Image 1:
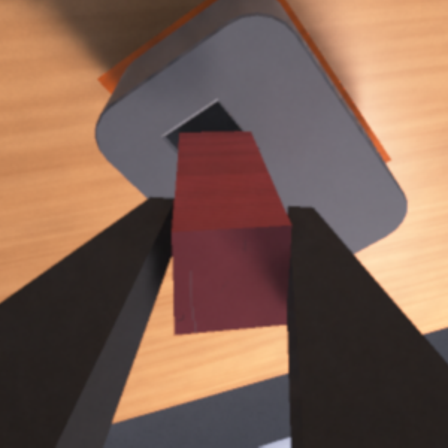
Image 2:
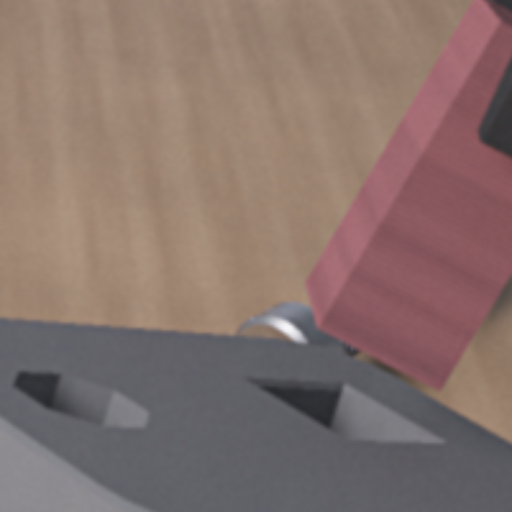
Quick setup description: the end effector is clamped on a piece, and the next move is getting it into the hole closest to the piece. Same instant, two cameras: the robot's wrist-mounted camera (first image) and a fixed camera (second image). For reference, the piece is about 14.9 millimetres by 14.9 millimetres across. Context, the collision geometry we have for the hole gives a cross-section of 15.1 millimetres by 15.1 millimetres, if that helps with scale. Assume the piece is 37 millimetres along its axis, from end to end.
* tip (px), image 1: (215, 165)
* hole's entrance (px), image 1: (210, 142)
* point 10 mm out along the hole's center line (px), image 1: (209, 167)
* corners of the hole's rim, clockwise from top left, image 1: (164, 137), (217, 101), (256, 148), (204, 180)
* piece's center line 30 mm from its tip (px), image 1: (227, 249)
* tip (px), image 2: (371, 336)
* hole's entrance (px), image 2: (345, 410)
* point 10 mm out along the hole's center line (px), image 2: (375, 322)
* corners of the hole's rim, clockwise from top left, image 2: (250, 380), (344, 385), (439, 440), (346, 437)
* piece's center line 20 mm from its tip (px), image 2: (466, 176)
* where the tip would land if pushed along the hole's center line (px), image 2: (344, 413)
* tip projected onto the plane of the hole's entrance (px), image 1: (216, 143)
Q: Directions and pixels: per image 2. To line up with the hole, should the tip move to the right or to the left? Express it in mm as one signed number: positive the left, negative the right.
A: 0.0
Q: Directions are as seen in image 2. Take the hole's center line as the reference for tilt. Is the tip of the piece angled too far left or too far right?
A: Too far left
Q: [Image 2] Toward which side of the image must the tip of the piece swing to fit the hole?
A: Right
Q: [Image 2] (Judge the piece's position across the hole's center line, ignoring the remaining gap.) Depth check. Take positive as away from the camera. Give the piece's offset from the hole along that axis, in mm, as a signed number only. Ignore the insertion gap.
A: -1.2
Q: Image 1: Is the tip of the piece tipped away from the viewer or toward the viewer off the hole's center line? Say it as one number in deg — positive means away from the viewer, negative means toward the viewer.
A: 11
